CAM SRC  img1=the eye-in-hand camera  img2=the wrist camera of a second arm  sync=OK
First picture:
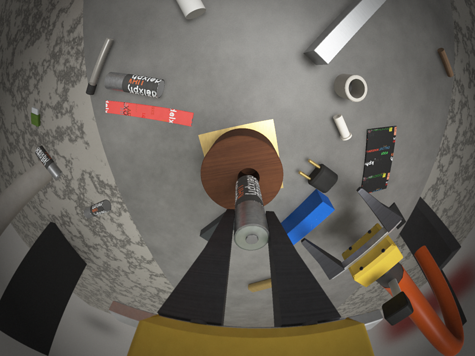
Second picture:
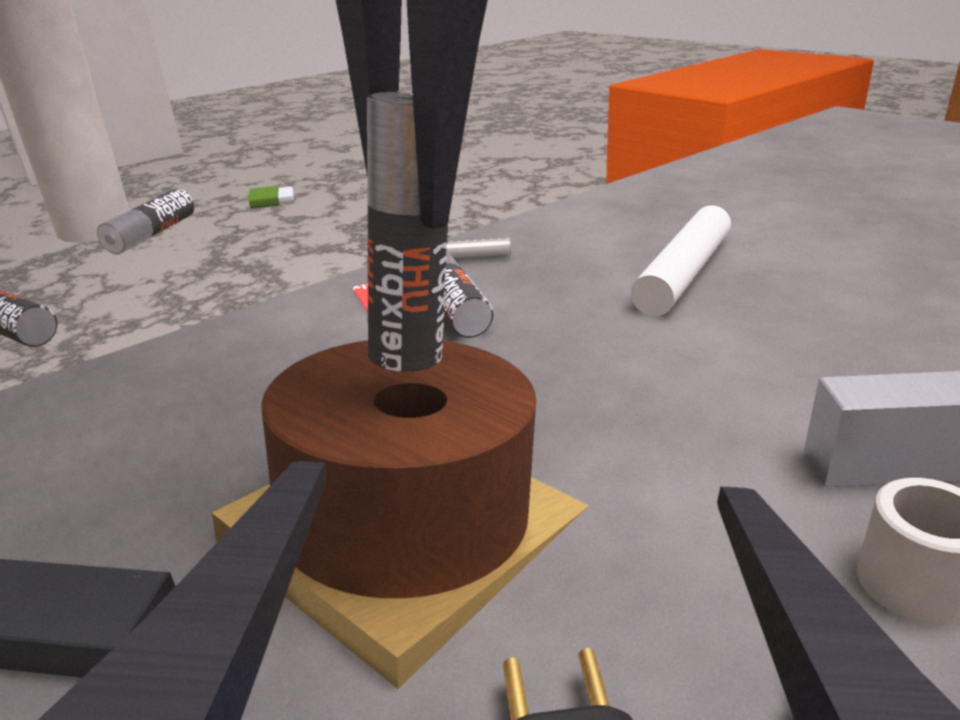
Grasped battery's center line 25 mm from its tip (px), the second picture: (406, 272)
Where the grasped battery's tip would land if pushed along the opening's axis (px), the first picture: (247, 179)
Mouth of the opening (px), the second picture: (410, 399)

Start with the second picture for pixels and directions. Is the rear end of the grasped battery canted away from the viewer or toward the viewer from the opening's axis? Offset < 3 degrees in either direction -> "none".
none

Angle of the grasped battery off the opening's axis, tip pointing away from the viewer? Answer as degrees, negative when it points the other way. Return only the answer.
1.6
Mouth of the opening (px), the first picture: (248, 178)
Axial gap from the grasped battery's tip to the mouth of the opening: 14.1 mm
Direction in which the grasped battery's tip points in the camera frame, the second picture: [-0.07, 0.89, 0.45]
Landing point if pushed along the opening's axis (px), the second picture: (405, 399)

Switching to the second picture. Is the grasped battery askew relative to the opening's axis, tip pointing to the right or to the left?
Left

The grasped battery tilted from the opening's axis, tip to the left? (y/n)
Yes
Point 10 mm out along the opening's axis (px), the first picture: (248, 182)

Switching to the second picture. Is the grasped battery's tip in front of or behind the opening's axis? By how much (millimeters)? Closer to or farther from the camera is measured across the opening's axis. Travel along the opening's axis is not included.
Behind, 0.4 mm
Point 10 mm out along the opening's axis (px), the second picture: (410, 369)
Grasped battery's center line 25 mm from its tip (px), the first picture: (248, 199)

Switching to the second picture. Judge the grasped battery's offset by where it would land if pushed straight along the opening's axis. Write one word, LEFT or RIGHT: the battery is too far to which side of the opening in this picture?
LEFT

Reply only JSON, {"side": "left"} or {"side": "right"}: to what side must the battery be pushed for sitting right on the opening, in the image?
{"side": "right"}
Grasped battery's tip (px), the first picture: (247, 185)
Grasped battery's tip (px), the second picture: (405, 355)
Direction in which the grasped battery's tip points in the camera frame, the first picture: [0.00, -0.41, 0.91]

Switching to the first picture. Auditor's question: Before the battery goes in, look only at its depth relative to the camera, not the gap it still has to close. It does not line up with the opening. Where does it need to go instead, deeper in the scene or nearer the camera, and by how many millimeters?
Nearer the camera, 1.0 mm

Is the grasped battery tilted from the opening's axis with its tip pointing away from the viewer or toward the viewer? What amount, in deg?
Away, 1.0 degrees
